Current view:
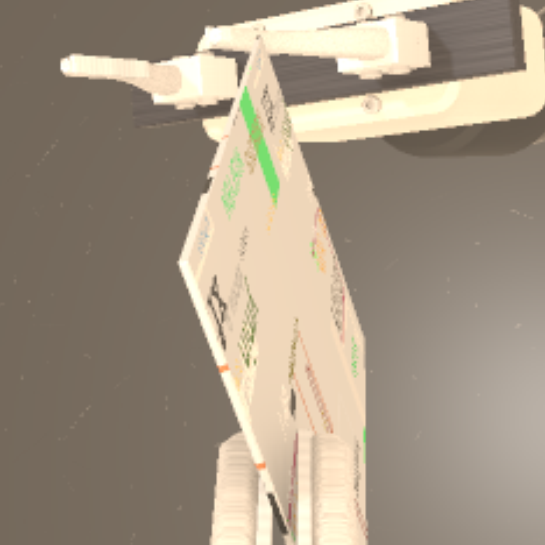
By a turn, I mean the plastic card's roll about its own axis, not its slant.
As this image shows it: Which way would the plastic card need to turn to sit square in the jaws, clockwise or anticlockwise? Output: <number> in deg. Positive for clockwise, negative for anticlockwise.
18.9
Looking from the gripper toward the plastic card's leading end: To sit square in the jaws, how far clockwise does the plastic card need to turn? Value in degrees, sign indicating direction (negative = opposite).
18.9
